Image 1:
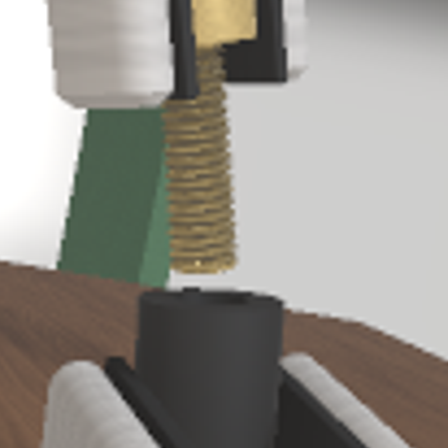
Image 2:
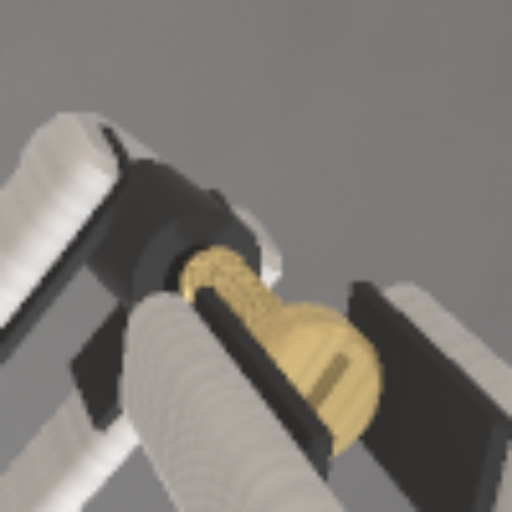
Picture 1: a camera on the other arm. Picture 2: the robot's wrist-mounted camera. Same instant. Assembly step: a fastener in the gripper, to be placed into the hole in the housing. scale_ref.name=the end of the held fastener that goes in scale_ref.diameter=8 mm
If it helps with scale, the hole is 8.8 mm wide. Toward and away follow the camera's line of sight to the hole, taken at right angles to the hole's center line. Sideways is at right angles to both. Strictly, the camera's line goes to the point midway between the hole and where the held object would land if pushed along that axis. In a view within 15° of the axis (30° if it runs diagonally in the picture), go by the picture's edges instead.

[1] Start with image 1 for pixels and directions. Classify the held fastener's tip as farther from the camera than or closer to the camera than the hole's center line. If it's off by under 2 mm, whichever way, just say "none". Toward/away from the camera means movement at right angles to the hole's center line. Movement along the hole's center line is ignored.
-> none
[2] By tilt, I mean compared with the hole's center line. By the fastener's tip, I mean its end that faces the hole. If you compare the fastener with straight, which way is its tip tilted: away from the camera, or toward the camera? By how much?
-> Away from the camera, 6 degrees
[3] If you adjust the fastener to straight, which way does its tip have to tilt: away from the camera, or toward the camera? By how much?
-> Toward the camera, 6 degrees
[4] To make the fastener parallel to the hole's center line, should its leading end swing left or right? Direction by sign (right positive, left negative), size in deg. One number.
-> -5
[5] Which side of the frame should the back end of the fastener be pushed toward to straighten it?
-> Right
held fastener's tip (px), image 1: [203, 266]
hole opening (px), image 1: [211, 298]
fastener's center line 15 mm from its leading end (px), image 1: [196, 132]
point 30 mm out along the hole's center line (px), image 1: [217, 26]
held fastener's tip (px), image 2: [212, 278]
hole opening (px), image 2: [198, 278]
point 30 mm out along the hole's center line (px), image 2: [326, 393]
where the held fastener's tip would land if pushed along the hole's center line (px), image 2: [200, 267]
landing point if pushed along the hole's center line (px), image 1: [202, 297]
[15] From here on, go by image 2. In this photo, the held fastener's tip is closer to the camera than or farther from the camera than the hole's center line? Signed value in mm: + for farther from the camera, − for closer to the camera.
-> -0.8
